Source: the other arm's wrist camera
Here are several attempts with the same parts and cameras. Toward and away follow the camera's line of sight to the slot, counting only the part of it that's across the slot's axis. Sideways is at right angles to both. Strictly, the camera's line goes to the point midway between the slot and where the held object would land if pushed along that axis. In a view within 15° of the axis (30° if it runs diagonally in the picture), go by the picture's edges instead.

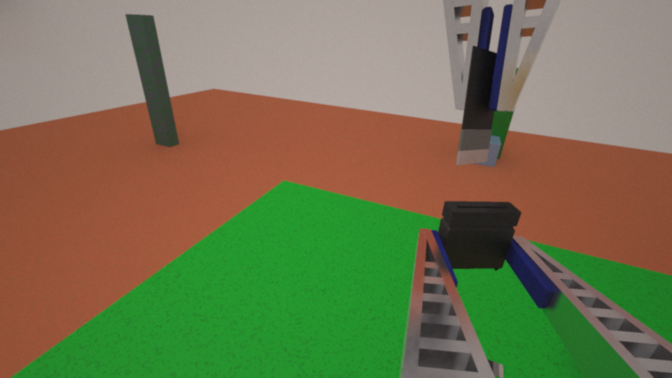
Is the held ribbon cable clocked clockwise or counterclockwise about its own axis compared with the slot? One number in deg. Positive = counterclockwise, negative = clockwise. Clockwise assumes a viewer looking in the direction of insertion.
33.7

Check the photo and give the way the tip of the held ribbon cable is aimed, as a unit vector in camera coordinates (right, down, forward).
[-0.05, 0.97, 0.23]

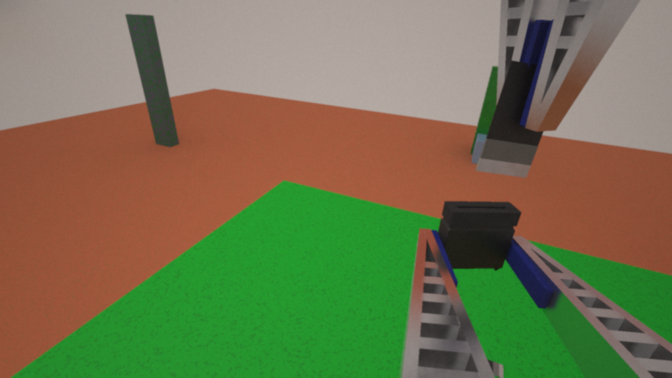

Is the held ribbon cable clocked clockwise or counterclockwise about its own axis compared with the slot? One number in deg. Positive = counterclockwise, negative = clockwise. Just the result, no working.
-1.7

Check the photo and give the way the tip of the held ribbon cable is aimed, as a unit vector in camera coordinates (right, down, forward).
[-0.15, 0.93, 0.34]

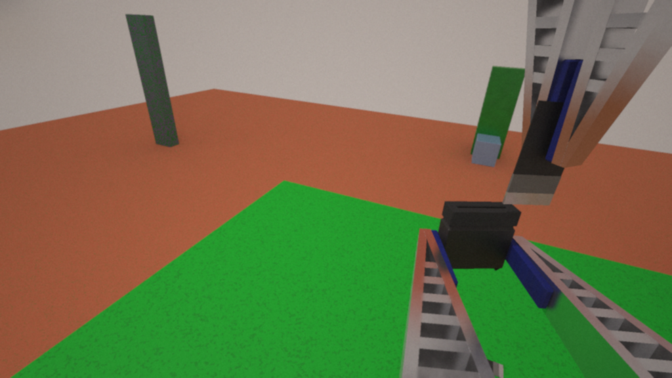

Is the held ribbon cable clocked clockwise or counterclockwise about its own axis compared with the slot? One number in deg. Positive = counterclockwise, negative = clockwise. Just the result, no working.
3.7

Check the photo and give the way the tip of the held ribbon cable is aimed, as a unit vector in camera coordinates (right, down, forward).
[-0.10, 0.91, 0.40]

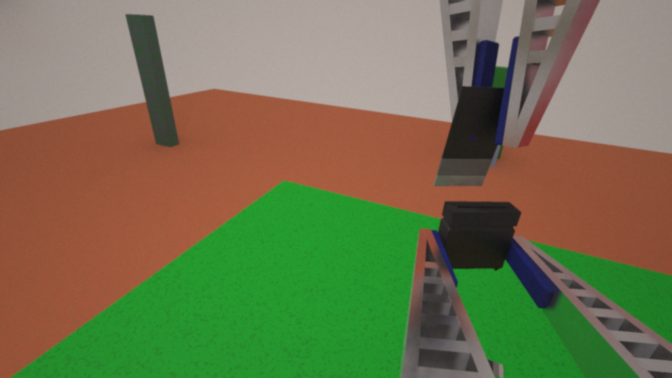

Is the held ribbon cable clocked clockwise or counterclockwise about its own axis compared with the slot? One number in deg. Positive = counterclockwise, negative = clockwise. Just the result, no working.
2.7

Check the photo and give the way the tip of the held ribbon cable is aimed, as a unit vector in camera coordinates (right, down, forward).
[-0.06, 0.83, 0.56]

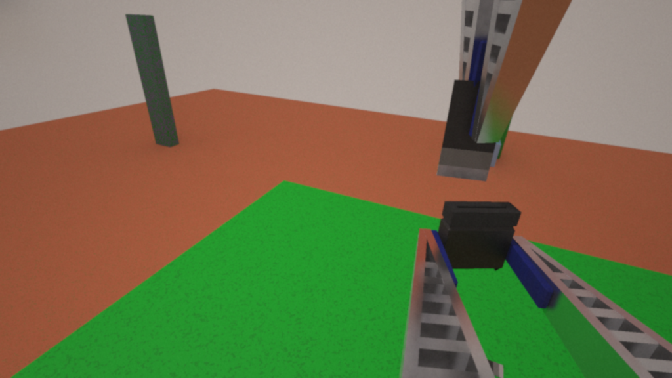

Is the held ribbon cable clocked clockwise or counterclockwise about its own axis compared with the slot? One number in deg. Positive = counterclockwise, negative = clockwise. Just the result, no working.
-16.8

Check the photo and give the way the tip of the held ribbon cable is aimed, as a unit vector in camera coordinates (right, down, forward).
[-0.04, 0.91, 0.41]
